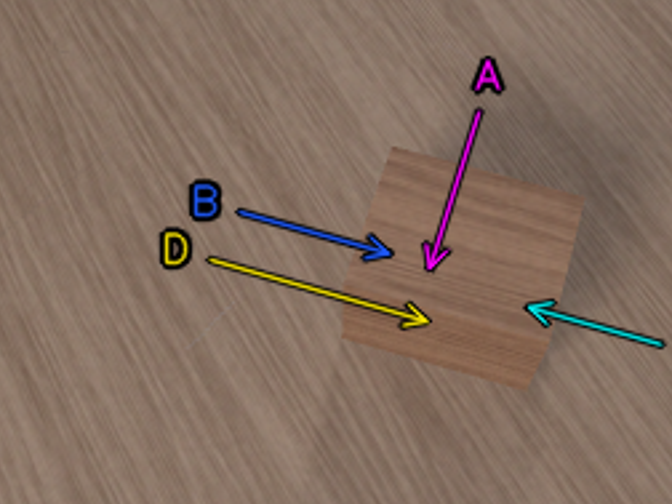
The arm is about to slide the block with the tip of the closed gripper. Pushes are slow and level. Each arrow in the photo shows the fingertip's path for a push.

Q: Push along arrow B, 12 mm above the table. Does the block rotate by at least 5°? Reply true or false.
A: false
